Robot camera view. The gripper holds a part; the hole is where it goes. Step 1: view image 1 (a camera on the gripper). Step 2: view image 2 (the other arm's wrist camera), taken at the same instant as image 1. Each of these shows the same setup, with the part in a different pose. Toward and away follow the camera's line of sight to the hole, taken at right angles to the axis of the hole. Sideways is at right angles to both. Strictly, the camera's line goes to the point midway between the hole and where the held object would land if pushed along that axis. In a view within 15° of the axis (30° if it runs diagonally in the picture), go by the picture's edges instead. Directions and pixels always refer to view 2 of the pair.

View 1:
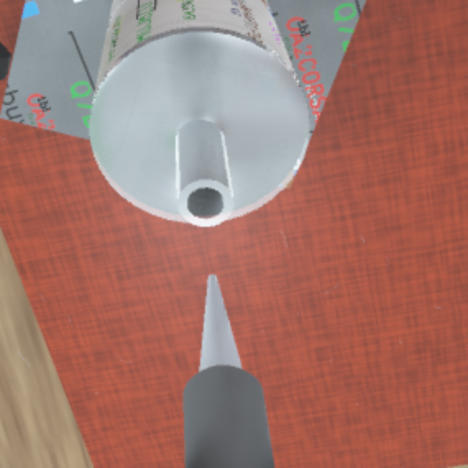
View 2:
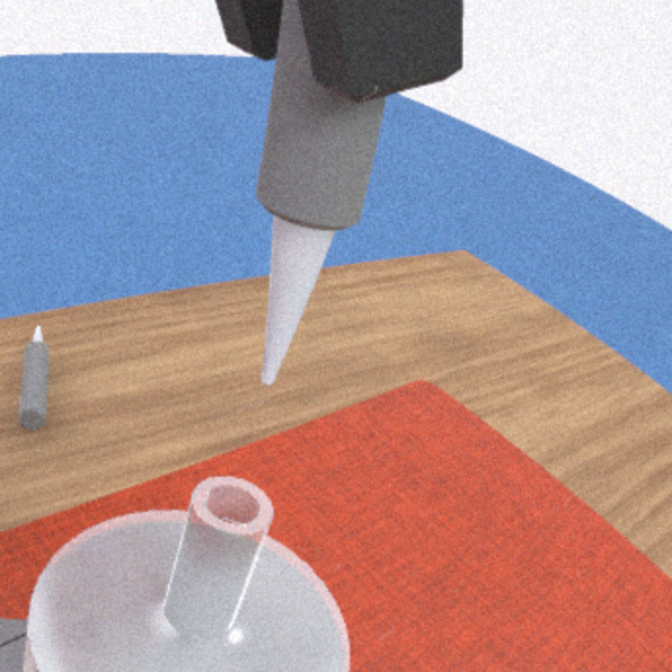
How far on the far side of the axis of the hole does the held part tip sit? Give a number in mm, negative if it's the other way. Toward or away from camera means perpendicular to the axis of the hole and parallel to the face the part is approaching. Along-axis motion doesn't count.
0

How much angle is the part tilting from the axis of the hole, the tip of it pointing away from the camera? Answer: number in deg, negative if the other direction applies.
0

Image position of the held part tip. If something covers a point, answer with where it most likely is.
(267, 381)

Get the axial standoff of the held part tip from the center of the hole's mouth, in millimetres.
22 mm

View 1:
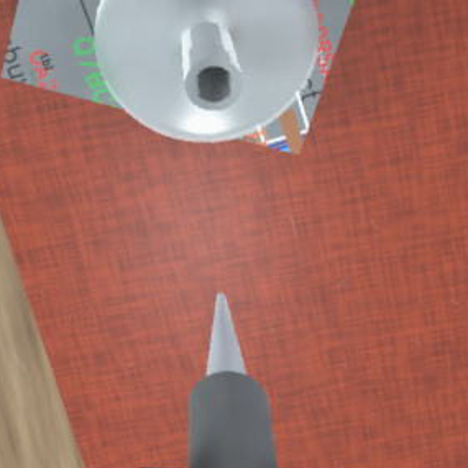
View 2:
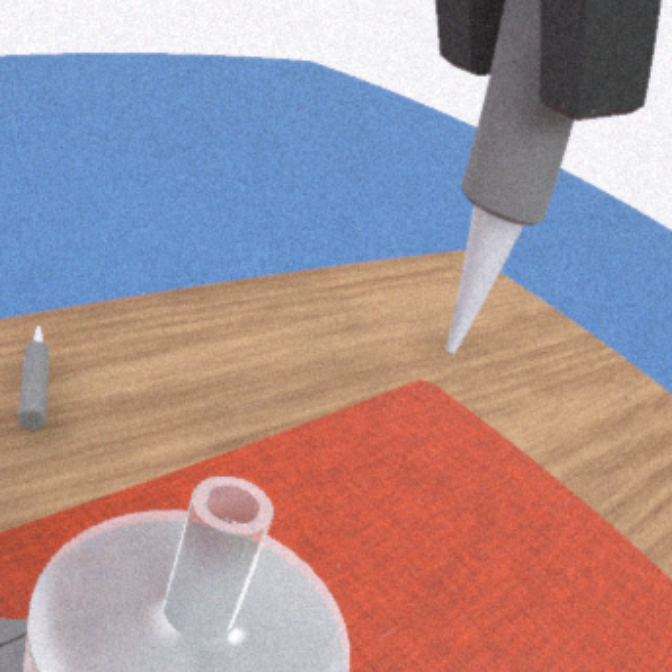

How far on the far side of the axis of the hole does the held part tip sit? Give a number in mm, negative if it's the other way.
25

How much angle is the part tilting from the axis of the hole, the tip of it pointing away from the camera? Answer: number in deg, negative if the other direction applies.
2

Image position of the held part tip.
(450, 350)

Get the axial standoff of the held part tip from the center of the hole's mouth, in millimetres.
24 mm

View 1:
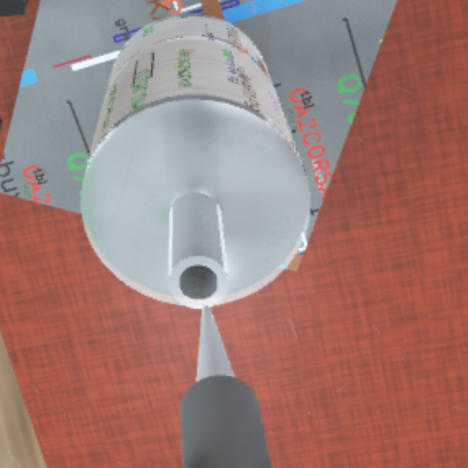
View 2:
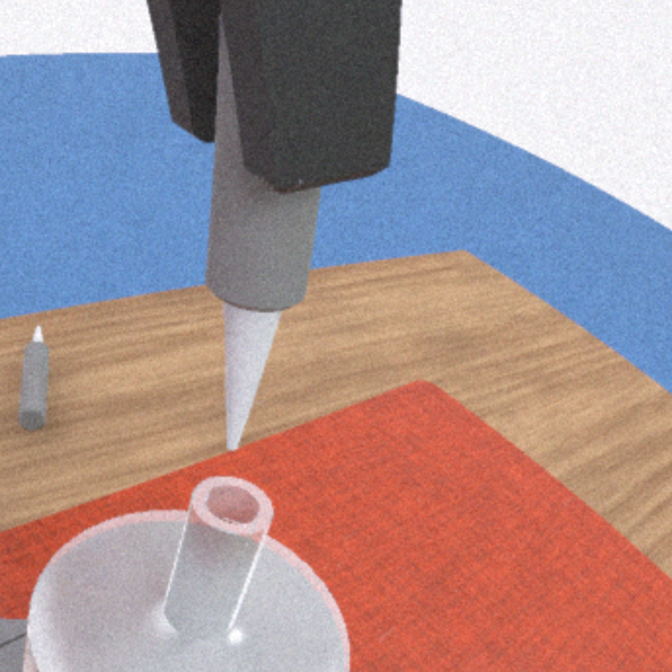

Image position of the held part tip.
(231, 446)

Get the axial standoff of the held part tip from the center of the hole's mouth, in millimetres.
11 mm

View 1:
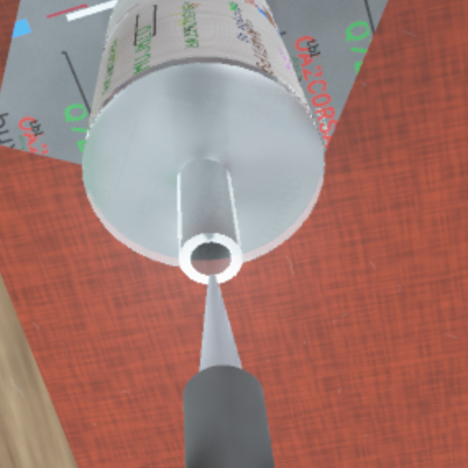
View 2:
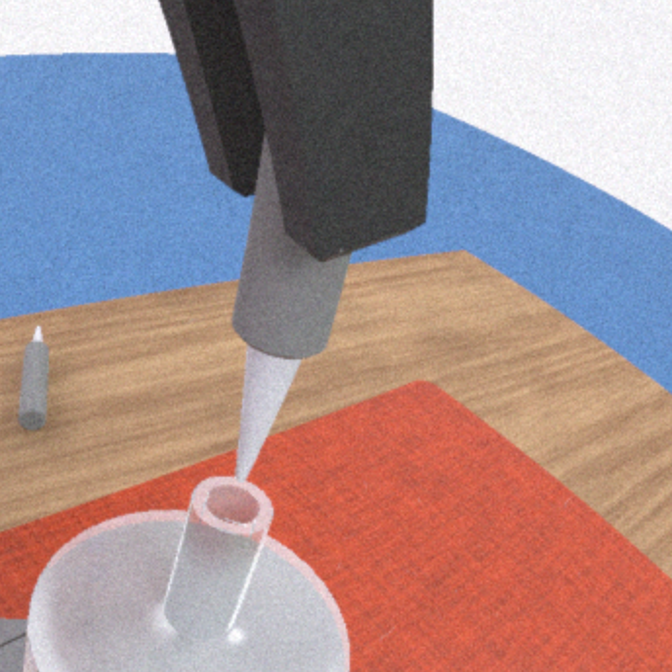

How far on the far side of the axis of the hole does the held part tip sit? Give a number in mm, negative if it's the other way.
0

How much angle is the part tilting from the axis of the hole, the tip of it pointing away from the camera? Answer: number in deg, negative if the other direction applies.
0

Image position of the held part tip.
(240, 479)

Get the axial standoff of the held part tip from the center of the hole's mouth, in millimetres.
5 mm
